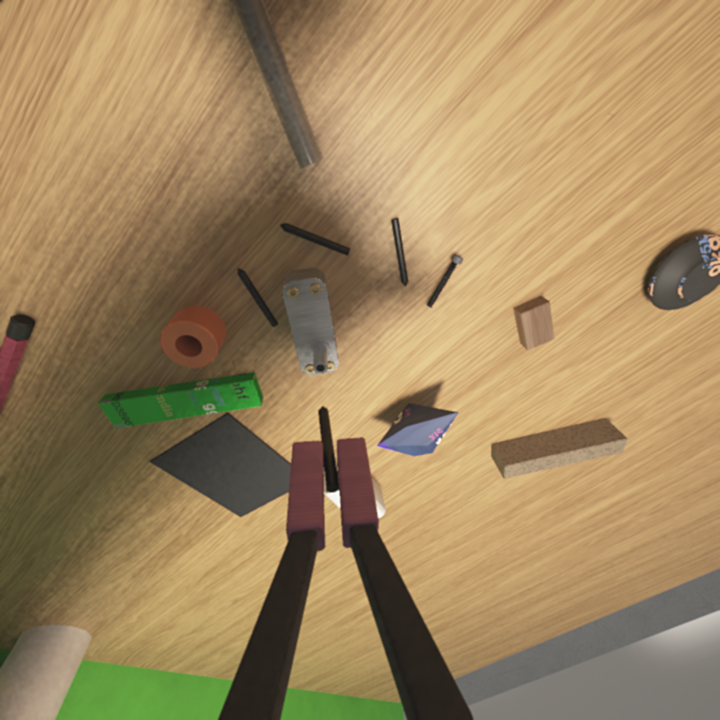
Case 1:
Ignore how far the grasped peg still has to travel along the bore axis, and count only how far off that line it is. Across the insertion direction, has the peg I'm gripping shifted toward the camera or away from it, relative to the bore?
It has shifted toward the camera.

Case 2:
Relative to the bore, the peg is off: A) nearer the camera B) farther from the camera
A

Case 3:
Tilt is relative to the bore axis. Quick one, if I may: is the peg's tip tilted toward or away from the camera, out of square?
Toward

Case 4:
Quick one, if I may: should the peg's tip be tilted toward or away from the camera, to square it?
Away

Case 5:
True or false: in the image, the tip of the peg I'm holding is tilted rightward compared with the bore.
False

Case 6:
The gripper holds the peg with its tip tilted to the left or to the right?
The tip is tilted to the left.

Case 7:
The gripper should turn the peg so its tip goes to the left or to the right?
So the tip goes to the right.
